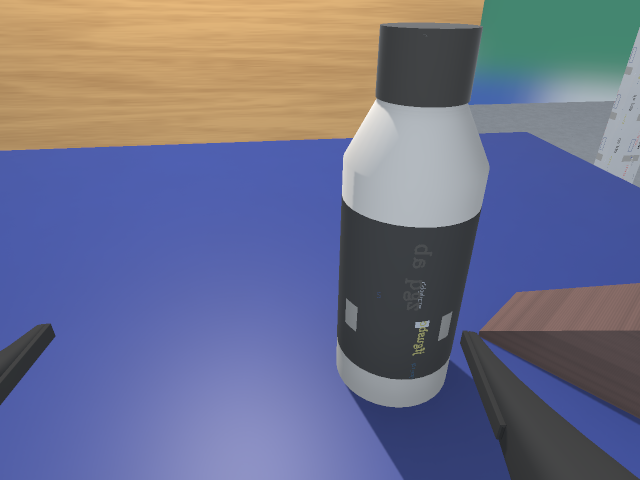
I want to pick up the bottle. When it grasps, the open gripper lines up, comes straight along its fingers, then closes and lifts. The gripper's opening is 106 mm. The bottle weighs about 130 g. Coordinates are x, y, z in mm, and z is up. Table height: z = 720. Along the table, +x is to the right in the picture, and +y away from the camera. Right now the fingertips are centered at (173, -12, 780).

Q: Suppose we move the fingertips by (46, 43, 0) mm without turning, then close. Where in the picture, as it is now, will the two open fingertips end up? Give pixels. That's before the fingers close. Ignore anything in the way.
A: (251, 246) and (558, 250)

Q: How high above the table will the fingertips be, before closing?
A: 60 mm

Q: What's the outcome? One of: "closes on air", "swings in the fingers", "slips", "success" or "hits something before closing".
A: success

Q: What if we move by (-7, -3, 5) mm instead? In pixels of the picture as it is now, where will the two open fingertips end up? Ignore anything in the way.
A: (12, 324) and (439, 331)

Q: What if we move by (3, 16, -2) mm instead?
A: (95, 296) and (455, 302)

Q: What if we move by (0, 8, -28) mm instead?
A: (94, 382) and (438, 388)
